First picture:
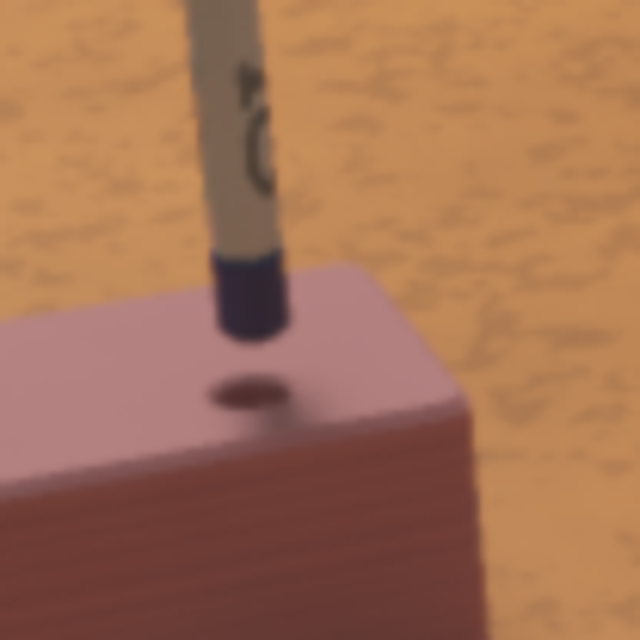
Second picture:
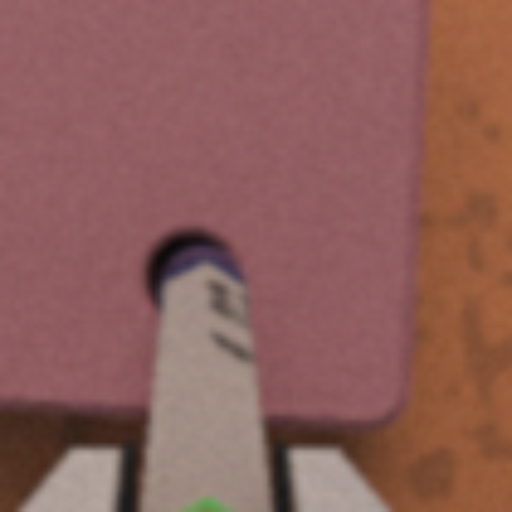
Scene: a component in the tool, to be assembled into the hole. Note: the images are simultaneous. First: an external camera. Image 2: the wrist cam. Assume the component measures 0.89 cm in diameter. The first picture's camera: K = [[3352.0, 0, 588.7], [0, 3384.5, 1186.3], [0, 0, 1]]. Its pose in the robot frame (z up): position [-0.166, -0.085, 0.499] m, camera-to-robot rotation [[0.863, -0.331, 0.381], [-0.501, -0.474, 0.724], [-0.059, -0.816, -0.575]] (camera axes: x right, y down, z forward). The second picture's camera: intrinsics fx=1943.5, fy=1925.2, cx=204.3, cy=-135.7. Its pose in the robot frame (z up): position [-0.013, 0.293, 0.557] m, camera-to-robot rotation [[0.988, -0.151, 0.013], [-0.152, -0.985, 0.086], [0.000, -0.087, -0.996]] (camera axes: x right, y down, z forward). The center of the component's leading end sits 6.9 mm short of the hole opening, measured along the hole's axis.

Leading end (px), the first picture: [255, 332]
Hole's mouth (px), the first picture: [251, 391]
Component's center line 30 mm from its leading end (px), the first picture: [228, 76]
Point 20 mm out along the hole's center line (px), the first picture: [230, 224]
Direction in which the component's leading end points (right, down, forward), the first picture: [0.04, 0.79, 0.61]
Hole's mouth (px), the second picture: [190, 279]
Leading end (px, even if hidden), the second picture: [203, 287]
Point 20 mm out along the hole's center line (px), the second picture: [188, 306]
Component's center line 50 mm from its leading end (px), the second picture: [204, 406]
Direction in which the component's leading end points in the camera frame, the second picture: [0.00, 0.04, 1.00]
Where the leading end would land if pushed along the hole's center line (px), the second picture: [203, 279]
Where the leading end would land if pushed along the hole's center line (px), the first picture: [262, 388]
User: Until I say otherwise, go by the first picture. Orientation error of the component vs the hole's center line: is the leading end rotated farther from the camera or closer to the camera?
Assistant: Farther
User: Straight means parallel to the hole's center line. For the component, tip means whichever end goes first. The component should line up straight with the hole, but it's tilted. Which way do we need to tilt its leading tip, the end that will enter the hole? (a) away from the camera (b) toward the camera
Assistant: b
